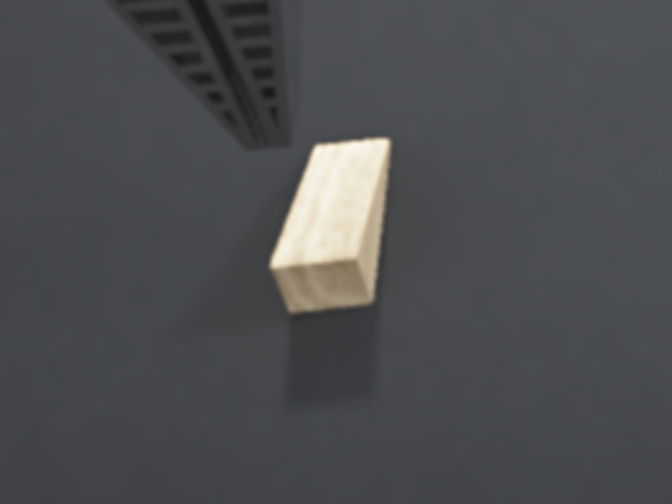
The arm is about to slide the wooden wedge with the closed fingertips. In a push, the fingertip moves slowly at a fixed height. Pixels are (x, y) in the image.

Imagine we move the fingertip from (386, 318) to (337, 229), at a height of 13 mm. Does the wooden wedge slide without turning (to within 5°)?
Yes
